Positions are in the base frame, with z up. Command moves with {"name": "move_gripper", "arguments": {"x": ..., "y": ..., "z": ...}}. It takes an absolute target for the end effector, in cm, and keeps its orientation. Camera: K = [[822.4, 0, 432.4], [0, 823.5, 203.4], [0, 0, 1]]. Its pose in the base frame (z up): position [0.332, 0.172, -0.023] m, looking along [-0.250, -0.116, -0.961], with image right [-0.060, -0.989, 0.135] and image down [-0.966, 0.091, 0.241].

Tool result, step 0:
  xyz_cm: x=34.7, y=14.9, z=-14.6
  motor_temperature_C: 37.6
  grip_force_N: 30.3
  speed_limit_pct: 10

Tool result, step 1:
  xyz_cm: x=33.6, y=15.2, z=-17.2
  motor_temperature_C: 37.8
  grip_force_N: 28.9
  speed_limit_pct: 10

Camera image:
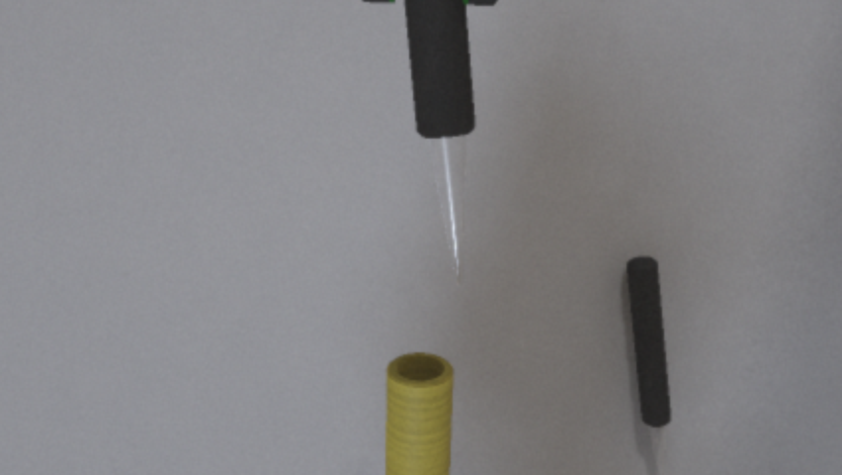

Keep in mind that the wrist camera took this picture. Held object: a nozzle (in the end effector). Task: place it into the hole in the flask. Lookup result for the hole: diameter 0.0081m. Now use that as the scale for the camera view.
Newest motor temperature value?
37.8 C
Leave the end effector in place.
{"name": "move_gripper", "arguments": {"x": 33.6, "y": 15.2, "z": -17.2}}
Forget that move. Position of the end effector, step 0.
x=34.7, y=14.9, z=-14.6
